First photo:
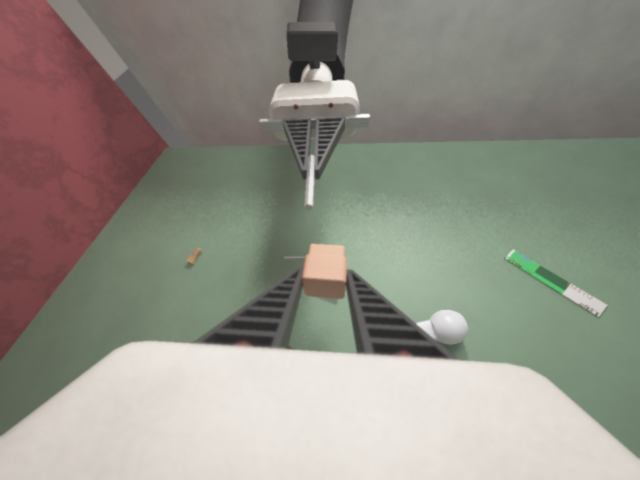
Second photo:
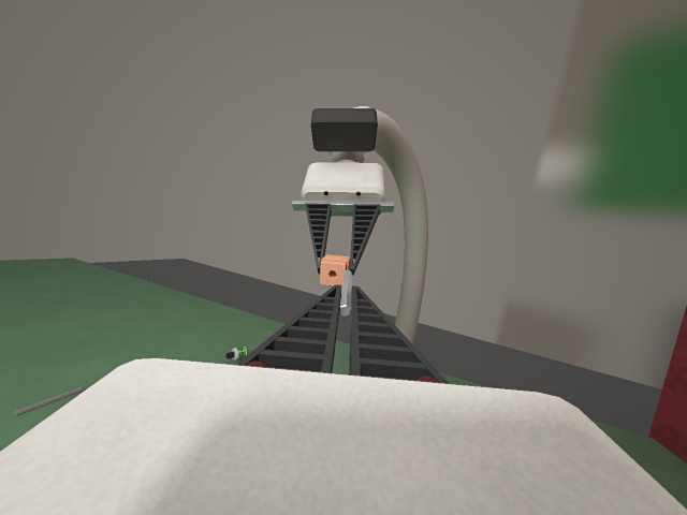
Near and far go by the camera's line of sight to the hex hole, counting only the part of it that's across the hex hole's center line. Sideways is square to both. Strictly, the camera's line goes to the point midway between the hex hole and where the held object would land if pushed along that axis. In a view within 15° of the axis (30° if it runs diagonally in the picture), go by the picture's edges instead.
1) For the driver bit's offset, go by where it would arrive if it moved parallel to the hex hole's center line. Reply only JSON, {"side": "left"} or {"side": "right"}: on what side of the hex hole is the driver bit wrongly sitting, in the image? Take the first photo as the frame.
{"side": "left"}
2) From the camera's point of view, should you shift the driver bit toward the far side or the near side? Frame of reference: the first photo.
The far side
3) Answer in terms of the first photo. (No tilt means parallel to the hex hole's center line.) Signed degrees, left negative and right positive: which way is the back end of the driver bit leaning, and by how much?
-5°
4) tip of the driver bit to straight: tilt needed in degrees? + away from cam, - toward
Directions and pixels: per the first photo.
+2°
